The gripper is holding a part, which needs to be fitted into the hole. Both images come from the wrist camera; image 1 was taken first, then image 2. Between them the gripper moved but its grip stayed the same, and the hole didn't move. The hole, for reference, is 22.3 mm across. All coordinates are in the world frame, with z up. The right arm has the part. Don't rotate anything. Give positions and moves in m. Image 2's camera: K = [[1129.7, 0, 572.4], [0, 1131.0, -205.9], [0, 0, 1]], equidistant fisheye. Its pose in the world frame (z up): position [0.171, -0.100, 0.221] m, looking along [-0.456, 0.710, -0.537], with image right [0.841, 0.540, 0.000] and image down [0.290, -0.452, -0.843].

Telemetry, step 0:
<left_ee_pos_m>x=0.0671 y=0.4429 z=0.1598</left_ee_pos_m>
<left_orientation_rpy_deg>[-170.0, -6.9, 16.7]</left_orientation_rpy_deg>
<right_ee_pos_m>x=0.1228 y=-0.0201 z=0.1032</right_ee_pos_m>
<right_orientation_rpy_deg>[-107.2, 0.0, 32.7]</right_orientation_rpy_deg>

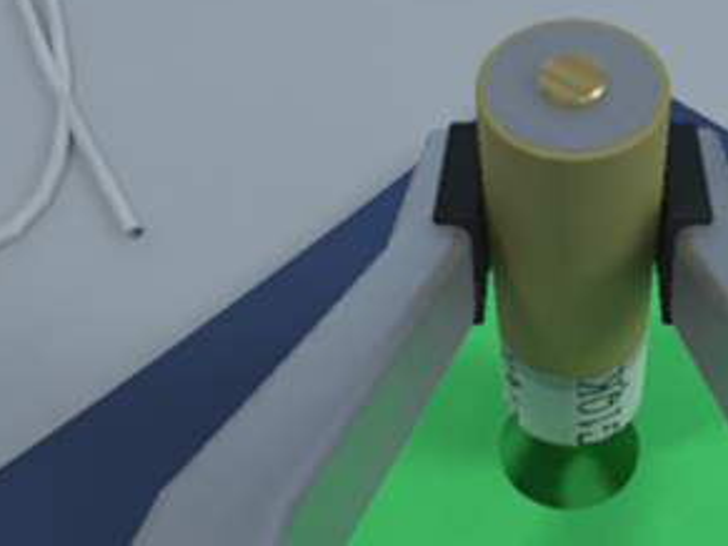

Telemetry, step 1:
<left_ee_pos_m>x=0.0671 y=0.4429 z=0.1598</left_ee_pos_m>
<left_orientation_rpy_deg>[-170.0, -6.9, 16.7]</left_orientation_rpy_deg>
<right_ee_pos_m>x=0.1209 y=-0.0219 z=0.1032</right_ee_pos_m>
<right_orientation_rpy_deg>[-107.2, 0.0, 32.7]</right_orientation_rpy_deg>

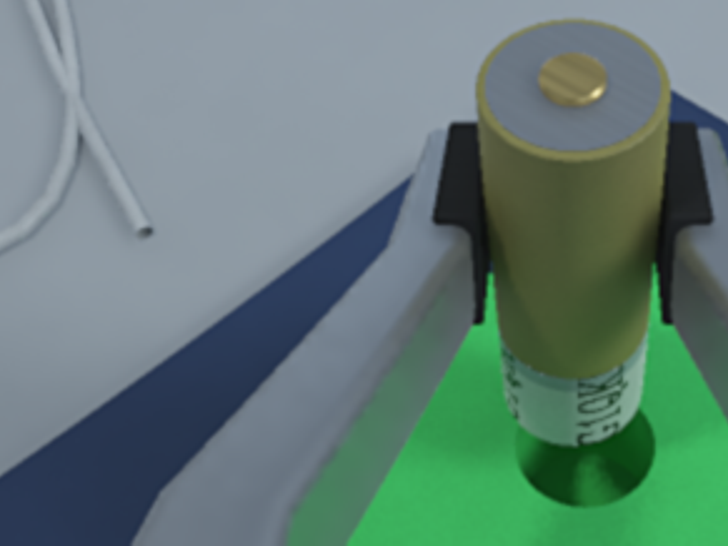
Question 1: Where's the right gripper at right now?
x=0.1209 y=-0.0219 z=0.1032
